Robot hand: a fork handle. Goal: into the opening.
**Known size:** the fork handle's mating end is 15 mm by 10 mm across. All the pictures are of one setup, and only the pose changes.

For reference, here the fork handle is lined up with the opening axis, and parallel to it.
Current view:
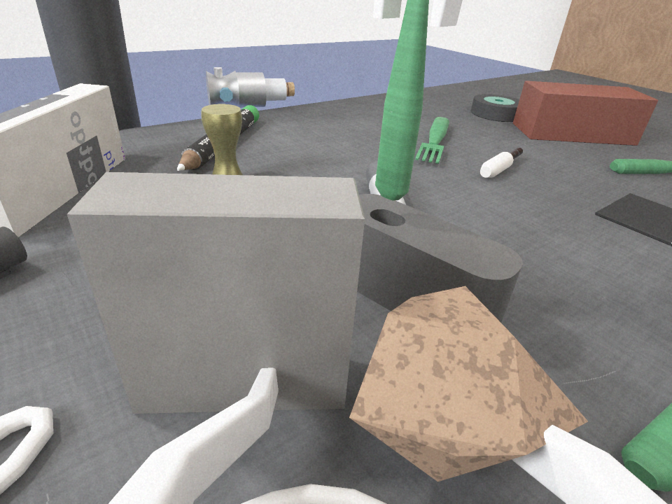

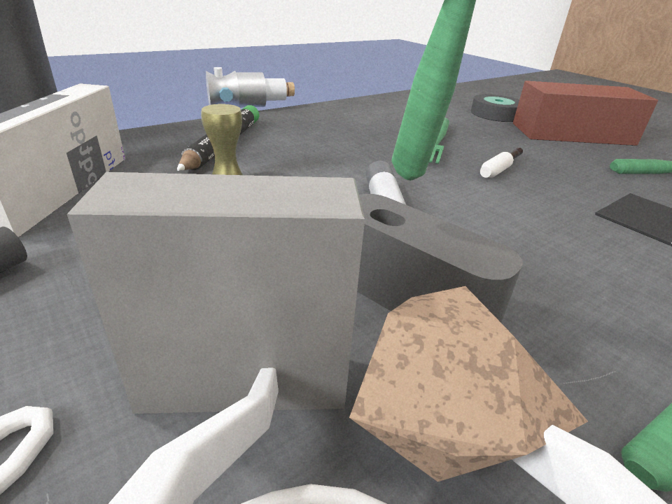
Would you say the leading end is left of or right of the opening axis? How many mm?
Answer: 5 mm right

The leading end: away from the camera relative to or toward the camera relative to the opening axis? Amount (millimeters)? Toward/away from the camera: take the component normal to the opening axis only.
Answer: 3 mm toward

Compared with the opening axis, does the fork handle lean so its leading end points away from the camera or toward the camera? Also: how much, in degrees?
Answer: 13° away

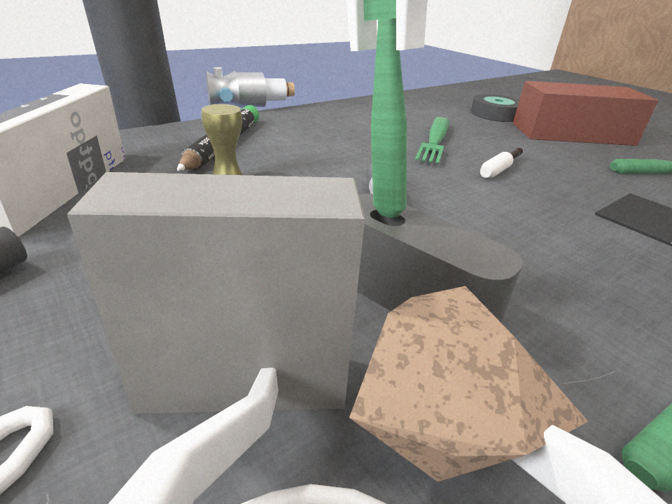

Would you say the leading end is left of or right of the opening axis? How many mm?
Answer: 1 mm right

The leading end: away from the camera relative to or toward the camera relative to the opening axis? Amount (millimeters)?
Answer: 2 mm away

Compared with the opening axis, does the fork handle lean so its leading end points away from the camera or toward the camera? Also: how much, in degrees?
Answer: 5° toward

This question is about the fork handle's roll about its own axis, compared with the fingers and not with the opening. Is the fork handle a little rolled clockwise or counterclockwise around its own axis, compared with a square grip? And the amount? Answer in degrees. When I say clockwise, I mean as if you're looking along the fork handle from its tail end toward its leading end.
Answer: 10° counterclockwise

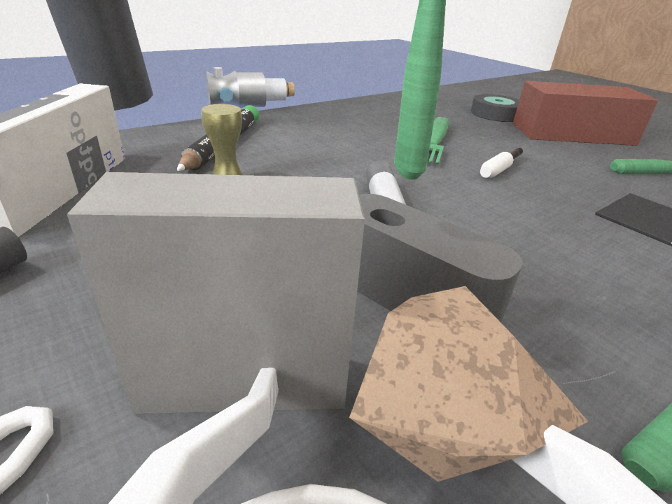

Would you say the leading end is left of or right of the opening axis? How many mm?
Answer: 6 mm right

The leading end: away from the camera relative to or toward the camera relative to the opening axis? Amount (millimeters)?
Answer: 3 mm toward

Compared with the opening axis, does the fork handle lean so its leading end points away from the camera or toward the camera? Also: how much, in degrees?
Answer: 2° toward

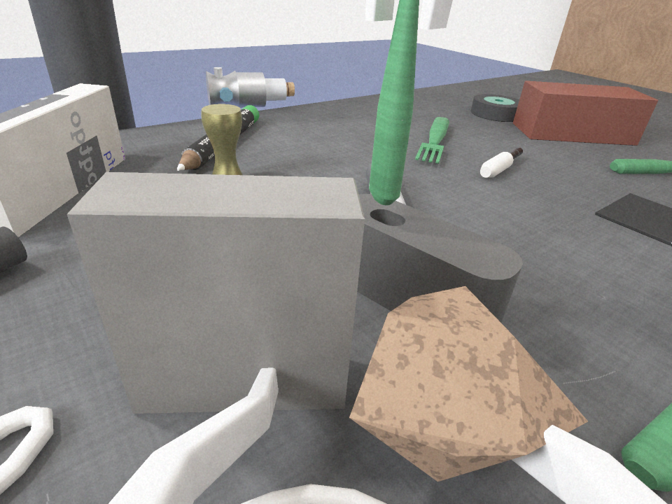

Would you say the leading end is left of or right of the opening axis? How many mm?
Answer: 3 mm left

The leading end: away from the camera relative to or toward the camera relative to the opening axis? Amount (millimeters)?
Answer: 4 mm toward

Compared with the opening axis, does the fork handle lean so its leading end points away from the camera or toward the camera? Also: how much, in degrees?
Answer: 0°

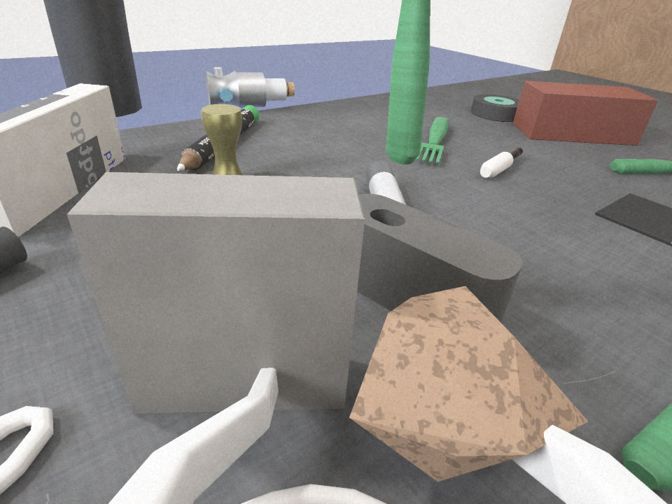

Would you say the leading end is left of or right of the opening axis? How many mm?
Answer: 3 mm right

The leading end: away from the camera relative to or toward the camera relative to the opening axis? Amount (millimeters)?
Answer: 4 mm away

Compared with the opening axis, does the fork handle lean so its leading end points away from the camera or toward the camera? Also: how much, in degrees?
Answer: 5° toward
